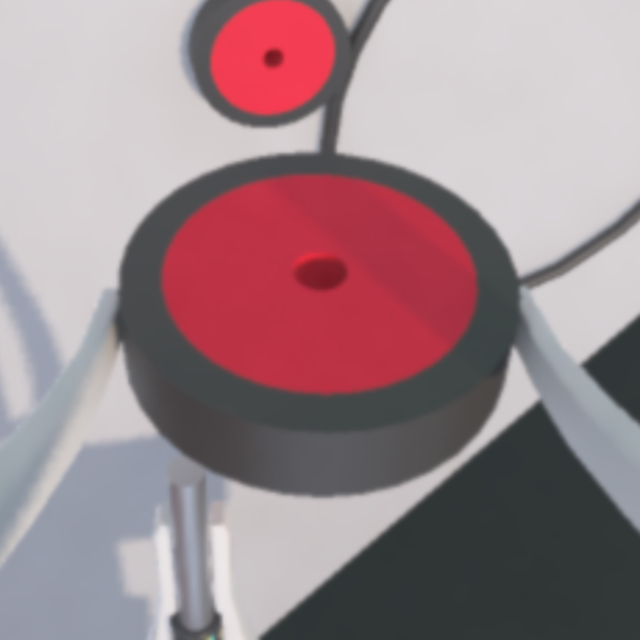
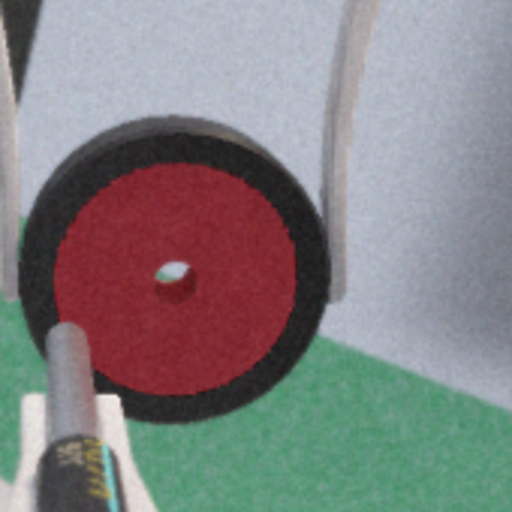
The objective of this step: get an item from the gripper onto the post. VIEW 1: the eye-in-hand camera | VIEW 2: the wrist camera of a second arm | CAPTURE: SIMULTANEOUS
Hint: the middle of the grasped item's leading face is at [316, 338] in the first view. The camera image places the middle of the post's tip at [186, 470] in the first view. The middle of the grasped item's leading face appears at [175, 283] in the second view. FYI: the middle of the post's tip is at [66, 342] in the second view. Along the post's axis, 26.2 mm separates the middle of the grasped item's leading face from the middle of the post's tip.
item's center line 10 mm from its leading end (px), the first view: [319, 280]
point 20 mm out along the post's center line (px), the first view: [179, 373]
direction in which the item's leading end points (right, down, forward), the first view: [-0.04, 0.80, 0.59]
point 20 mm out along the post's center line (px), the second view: [62, 295]
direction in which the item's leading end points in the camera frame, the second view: [0.02, 0.29, -0.96]
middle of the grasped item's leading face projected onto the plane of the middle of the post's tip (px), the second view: [200, 343]
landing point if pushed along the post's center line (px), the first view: [310, 469]

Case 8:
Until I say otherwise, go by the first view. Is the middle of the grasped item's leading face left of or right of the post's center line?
right

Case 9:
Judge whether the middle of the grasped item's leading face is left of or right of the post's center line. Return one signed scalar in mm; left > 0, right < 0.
-17.4
